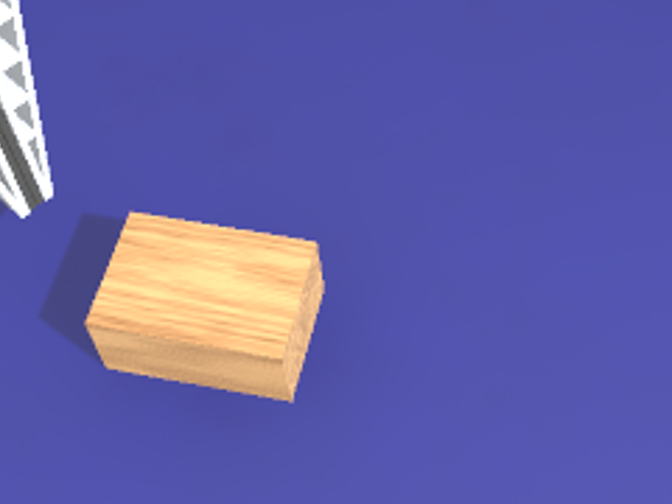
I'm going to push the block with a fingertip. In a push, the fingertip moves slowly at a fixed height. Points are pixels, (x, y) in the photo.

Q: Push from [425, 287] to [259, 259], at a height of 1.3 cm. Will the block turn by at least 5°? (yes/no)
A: yes
